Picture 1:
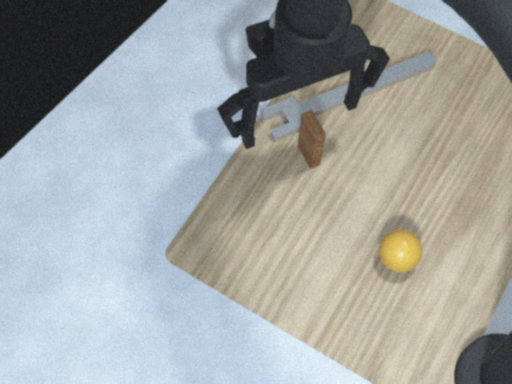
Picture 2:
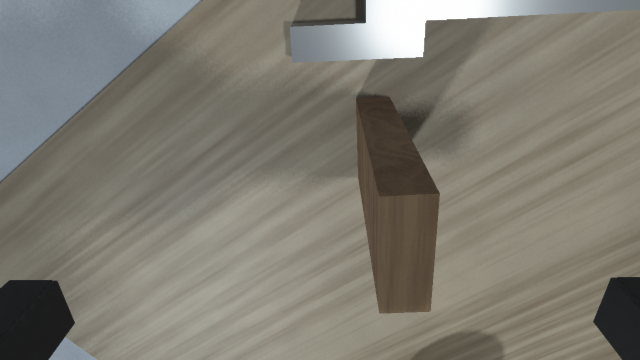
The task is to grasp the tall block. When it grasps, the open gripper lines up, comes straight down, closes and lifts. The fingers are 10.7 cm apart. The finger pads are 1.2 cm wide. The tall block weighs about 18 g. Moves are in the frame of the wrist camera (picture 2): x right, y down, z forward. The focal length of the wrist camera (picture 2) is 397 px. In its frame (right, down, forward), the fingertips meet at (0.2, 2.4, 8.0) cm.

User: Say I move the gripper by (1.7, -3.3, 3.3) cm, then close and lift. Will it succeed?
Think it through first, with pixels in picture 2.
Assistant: Open fingertips: (200, 153) and (579, 148)
Their height above the table: 4.2 cm
Way in: clear.
The fingers overlap it by 3.2 cm from their tips.
Width at the pads: 1.2 cm
Once gripped, the pads press on it head-on.
Weight: about 18 g
Center of mass: (385, 182), 1.3 cm horizontally from the middle of where it's gripped
The pads can hold that.
Answer: Yes
